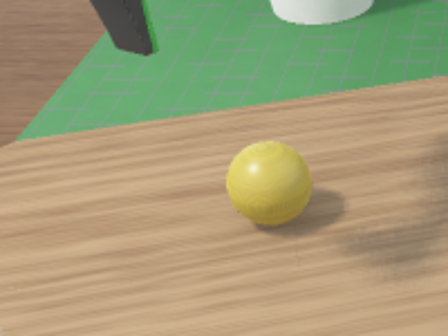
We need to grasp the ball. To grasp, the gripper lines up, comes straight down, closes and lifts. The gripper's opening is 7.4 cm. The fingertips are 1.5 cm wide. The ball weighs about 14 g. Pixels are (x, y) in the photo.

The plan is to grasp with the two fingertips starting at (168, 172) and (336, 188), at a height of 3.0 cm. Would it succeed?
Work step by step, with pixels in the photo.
Way in: clear.
The fingers overlap it by 0.4 cm from their tips.
They meet a corner or a slope.
That's too steep for friction to hold.
Answer: No
